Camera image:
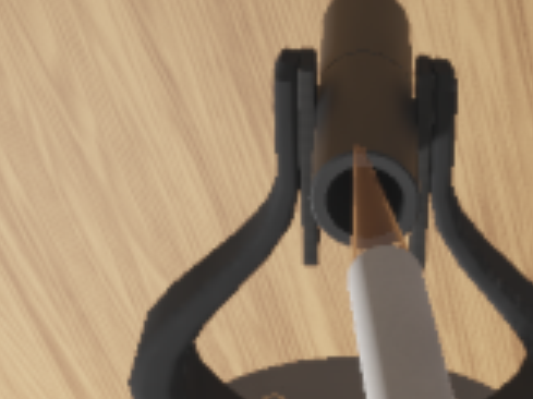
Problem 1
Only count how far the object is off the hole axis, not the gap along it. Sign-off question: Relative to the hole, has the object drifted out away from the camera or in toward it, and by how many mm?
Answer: In toward the camera, 7.4 mm
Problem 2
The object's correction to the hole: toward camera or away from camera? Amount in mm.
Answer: Away from camera, 7.4 mm.
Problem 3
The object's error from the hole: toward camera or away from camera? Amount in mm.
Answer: Toward camera, 7.4 mm.
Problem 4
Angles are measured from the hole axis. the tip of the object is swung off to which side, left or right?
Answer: left
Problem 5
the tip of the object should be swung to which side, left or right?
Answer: right
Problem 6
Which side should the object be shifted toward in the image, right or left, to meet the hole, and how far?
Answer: Right, 0.9 mm
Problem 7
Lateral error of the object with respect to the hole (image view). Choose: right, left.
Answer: Left
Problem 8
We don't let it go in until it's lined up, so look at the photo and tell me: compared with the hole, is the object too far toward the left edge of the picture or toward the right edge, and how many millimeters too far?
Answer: Toward the left edge, 0.9 mm
